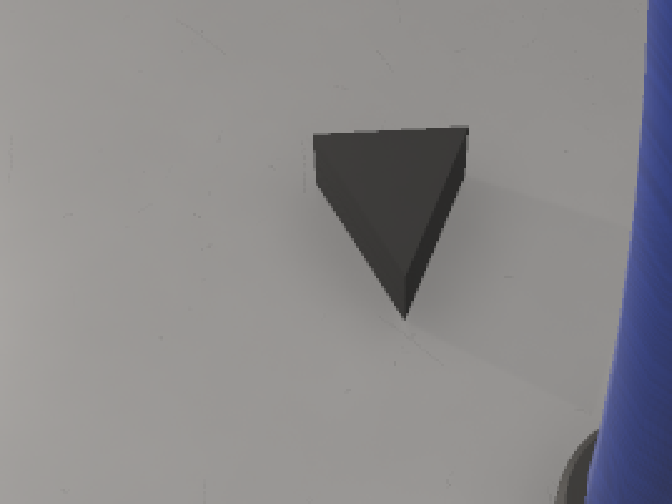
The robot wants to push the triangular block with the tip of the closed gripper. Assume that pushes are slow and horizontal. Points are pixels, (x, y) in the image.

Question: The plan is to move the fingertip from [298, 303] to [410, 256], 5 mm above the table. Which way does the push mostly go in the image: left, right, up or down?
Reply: right

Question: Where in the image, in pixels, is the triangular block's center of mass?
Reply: [395, 201]

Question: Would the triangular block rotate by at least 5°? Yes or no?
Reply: Yes
